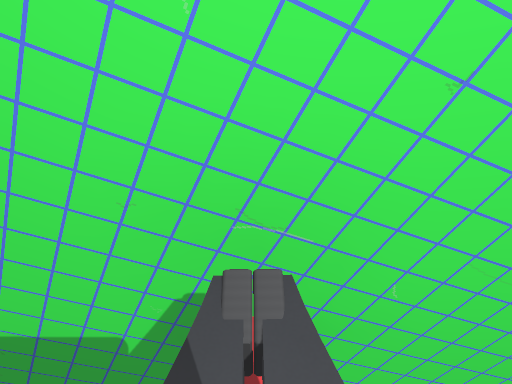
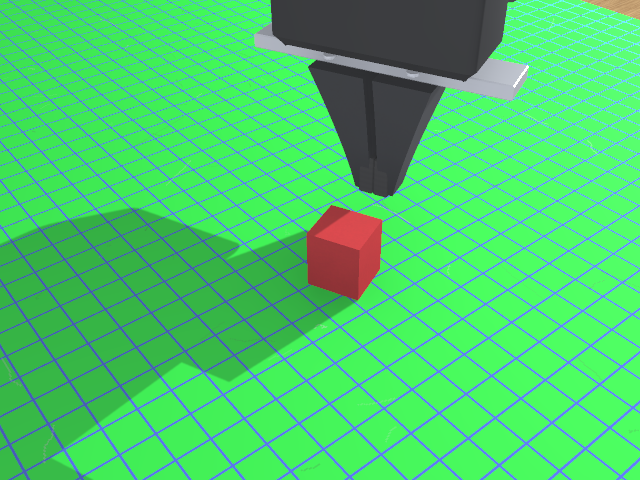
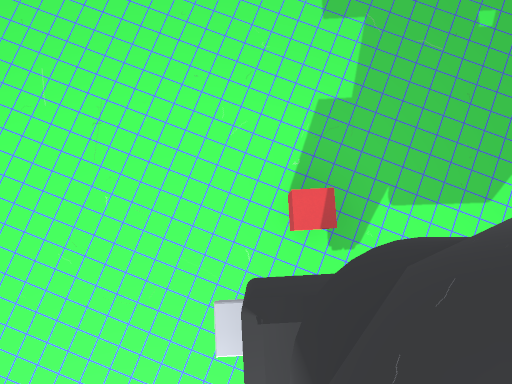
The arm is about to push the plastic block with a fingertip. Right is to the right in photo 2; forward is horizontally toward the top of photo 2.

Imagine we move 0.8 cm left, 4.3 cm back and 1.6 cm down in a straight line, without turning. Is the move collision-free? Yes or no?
No
